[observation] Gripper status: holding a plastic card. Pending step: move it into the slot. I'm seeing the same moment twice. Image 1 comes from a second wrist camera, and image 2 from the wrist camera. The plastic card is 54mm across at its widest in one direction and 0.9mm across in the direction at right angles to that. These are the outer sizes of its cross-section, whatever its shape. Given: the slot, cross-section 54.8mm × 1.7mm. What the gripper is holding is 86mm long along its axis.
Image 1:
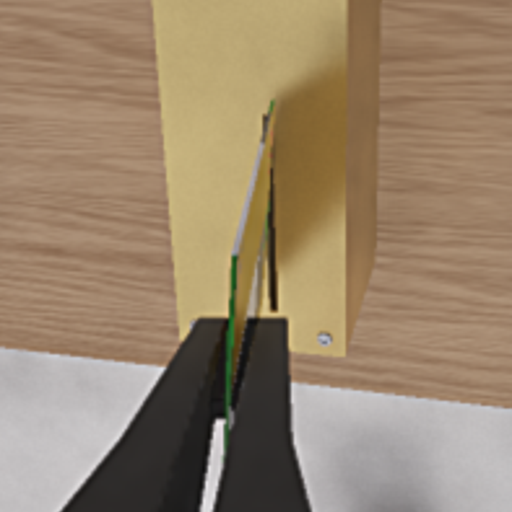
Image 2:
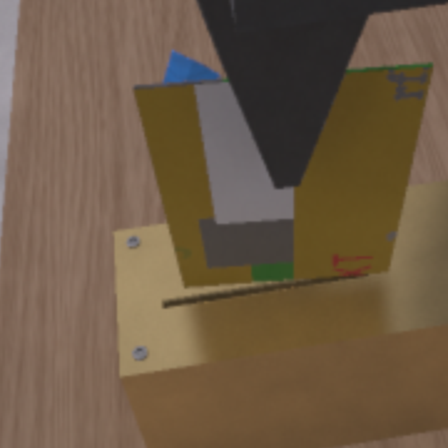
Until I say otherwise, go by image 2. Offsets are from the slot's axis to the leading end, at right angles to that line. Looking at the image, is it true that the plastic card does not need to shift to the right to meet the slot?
Yes

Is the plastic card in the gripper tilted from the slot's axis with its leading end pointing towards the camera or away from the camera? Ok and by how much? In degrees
11° away

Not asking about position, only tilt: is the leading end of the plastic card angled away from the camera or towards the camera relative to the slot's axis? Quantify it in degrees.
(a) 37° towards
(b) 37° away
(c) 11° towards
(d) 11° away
d

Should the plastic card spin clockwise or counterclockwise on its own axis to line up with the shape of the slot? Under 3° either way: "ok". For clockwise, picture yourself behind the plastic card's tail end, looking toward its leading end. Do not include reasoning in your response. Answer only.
counterclockwise

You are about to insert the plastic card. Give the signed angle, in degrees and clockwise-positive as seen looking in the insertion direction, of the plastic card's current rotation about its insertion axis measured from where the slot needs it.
+5°

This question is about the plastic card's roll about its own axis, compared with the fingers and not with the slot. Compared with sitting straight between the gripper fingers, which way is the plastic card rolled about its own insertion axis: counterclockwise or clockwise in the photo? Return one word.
clockwise

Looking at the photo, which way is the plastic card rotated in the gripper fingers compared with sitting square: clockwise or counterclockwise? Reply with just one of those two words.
clockwise
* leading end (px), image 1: [267, 202]
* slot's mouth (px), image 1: [270, 218]
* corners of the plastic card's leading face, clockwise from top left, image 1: [270, 104], [274, 105], [263, 291], [260, 291]
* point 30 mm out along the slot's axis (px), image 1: [236, 270]
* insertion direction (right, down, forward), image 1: [0.19, -0.37, 0.91]
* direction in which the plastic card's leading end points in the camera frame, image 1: [0.00, -0.37, 0.93]
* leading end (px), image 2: [286, 279]
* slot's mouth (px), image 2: [266, 288]
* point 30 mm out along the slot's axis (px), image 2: [258, 215]
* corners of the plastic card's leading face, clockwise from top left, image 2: [189, 285], [382, 270], [383, 273], [189, 288]
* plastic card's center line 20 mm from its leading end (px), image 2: [285, 244]
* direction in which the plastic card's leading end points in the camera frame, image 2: [0.03, 0.51, 0.86]
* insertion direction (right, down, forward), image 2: [0.07, 0.65, 0.75]
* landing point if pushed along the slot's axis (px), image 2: [286, 284]
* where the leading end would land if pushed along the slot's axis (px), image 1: [269, 198]
